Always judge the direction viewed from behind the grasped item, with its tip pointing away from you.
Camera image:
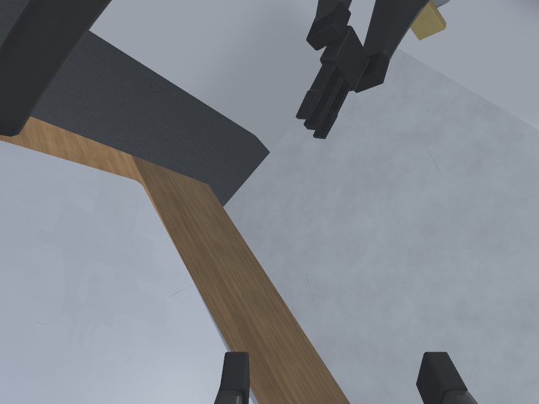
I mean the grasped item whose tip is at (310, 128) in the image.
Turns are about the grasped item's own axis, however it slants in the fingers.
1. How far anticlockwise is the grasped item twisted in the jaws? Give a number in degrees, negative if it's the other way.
+13
